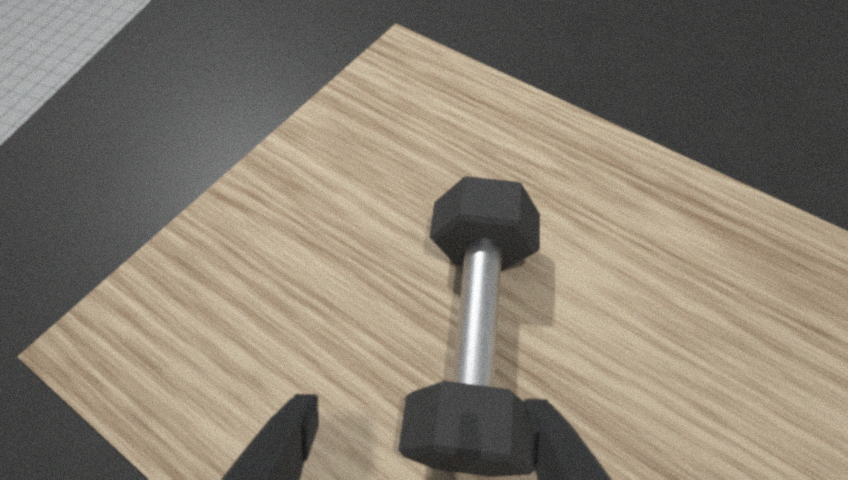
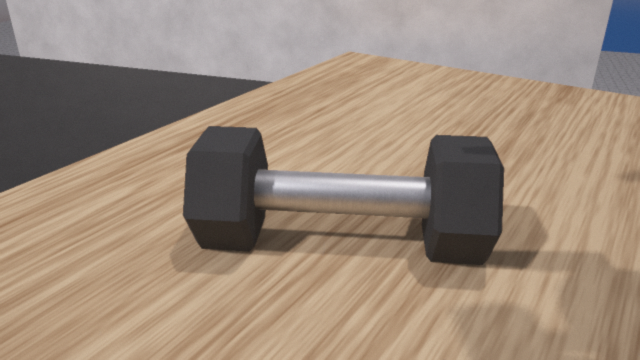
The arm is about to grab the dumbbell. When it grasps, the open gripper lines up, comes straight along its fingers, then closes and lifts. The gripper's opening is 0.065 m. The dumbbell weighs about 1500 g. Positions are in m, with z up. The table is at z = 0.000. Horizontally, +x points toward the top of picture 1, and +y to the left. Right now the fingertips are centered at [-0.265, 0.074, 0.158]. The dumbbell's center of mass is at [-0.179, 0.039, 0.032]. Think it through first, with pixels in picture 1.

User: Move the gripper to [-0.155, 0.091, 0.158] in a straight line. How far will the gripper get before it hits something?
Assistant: Path of the gripper's tip: [420, 412] to [383, 149]
Height above the table: 0.158 m to 0.158 m
Nothing is in the way.
Answer: All the way
